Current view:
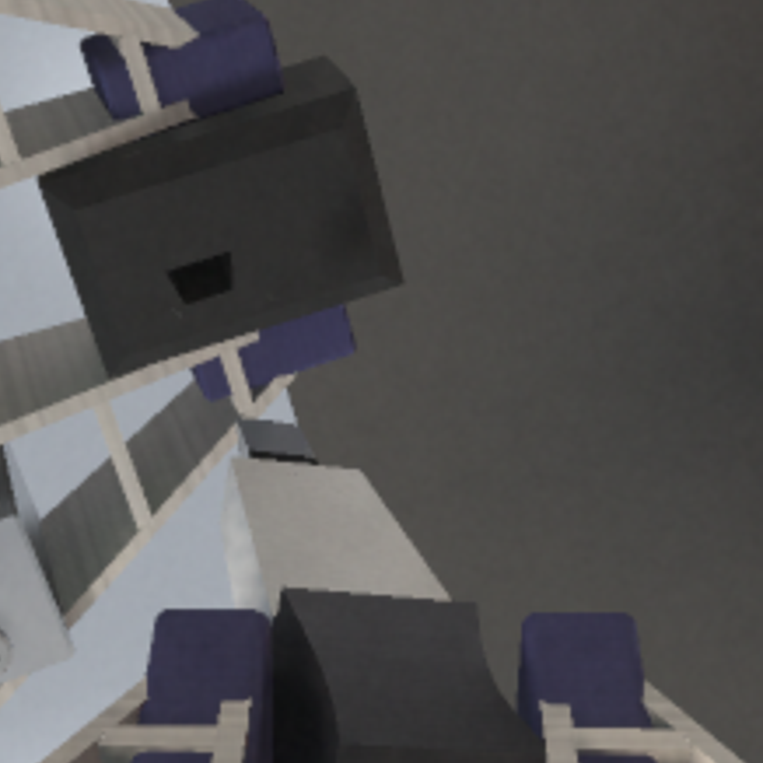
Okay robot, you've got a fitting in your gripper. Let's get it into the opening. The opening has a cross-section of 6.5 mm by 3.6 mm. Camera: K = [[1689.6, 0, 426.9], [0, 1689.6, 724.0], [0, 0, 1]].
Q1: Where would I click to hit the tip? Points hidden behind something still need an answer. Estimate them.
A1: [260, 426]

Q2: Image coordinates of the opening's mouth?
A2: [203, 279]

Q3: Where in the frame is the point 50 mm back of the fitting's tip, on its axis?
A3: [374, 697]

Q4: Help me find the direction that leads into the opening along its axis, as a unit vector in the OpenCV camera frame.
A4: [-0.24, -0.52, 0.82]

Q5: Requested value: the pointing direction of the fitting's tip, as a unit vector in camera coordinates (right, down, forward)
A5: [-0.24, -0.51, 0.83]

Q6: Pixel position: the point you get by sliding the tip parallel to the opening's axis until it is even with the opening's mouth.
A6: [238, 374]

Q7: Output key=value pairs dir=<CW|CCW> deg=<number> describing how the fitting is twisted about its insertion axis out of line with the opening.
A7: dir=CW deg=26

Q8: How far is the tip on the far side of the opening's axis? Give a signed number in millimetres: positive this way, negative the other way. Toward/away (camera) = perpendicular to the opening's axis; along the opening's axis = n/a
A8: +10.0

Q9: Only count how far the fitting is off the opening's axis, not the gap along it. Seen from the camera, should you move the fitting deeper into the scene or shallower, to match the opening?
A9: Shallower

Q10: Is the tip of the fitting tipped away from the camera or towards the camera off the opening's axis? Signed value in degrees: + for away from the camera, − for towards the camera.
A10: +1

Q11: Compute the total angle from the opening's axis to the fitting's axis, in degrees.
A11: 1°
